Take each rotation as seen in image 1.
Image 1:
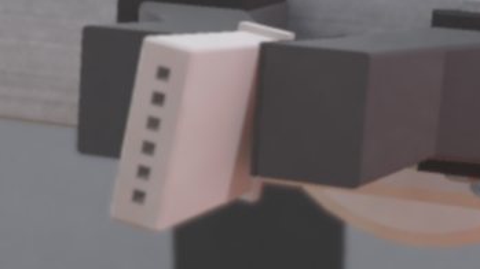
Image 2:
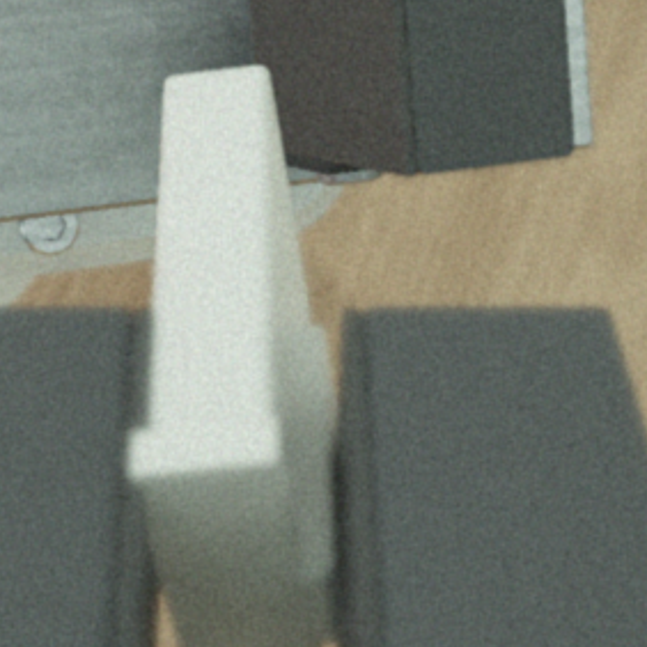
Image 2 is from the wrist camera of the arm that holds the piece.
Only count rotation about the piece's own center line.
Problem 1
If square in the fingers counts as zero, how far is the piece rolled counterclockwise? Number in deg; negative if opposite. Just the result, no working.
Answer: -8
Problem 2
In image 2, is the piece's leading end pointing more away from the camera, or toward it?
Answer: Away
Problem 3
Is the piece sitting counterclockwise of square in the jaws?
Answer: No
